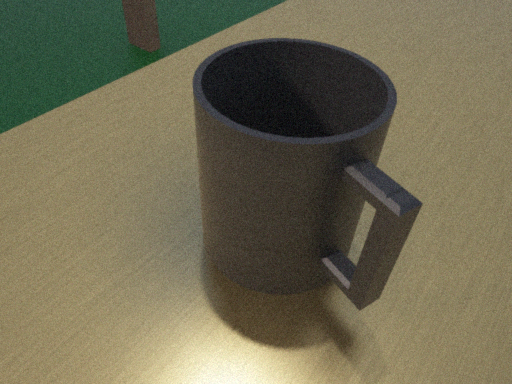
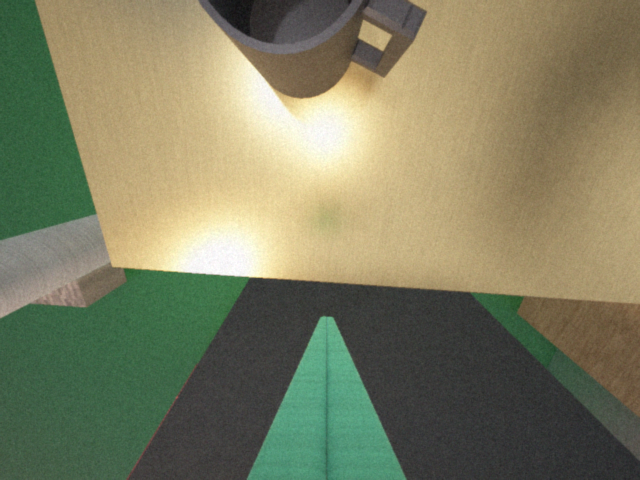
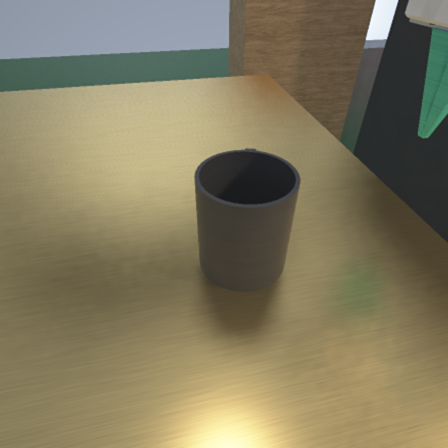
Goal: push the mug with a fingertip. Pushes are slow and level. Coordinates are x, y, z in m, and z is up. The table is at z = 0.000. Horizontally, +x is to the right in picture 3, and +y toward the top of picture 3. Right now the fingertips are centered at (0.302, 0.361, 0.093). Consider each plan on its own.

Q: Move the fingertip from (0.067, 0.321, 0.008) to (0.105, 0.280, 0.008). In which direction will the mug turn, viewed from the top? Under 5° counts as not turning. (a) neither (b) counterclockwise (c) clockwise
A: b

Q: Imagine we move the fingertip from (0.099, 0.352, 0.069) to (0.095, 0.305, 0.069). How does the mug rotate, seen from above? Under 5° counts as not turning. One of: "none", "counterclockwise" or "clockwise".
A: counterclockwise

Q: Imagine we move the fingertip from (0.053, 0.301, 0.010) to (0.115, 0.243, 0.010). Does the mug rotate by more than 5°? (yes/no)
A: yes
